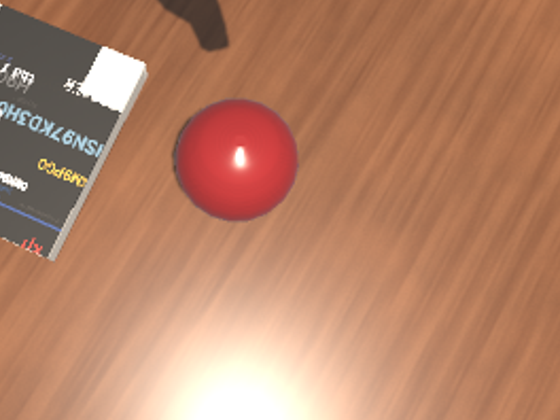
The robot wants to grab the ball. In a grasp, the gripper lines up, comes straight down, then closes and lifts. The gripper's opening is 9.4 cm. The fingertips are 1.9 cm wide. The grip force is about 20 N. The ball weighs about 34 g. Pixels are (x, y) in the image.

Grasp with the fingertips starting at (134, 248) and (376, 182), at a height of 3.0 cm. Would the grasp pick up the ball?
No.
